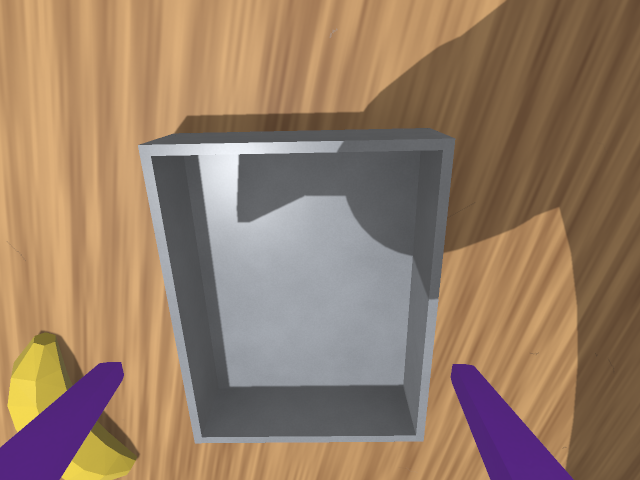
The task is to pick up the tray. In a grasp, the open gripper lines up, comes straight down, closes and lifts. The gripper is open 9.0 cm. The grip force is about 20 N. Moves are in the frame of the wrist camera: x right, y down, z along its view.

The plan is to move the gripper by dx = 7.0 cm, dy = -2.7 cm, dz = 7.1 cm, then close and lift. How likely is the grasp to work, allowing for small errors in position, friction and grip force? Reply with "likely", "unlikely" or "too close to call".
likely

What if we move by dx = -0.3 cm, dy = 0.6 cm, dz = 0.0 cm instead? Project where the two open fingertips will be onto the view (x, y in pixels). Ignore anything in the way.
(111, 390) and (440, 393)

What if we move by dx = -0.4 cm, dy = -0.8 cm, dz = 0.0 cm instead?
(107, 338) and (436, 340)

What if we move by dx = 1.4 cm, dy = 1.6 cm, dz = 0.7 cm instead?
(182, 417) and (492, 419)

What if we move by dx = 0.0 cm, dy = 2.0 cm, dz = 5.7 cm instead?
(191, 372) and (405, 373)

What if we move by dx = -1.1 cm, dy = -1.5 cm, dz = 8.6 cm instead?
(188, 280) and (369, 281)

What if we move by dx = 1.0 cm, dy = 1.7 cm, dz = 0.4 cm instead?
(163, 424) and (480, 427)

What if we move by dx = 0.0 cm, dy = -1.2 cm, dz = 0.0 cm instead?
(122, 323) and (451, 325)
